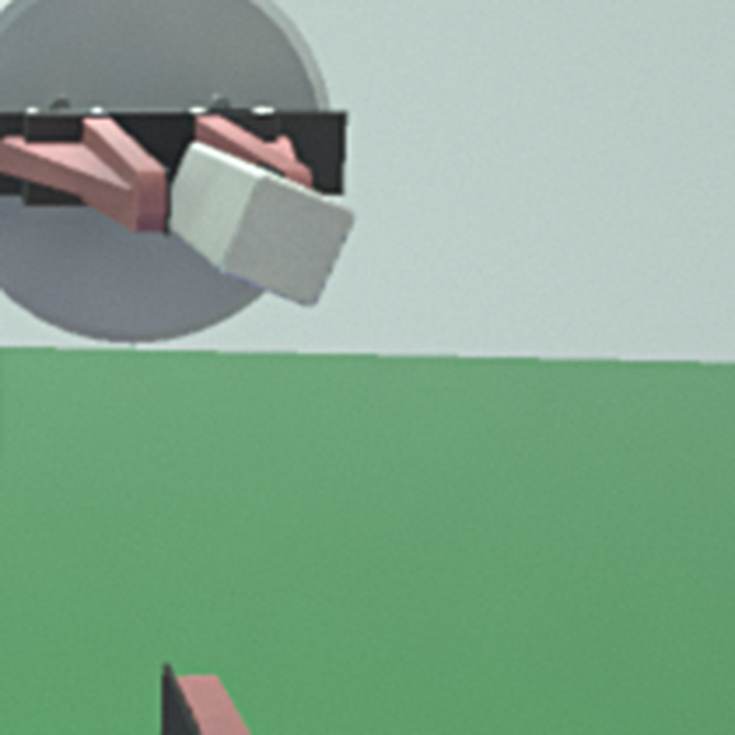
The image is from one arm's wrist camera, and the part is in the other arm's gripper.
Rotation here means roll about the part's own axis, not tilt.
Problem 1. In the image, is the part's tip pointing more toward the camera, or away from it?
Toward
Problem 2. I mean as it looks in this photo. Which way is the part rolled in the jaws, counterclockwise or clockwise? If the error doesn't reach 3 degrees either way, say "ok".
Clockwise
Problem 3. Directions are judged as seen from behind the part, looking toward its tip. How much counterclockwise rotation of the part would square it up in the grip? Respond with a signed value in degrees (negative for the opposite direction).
-22
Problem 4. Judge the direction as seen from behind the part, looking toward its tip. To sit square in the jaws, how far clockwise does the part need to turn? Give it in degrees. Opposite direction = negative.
+22
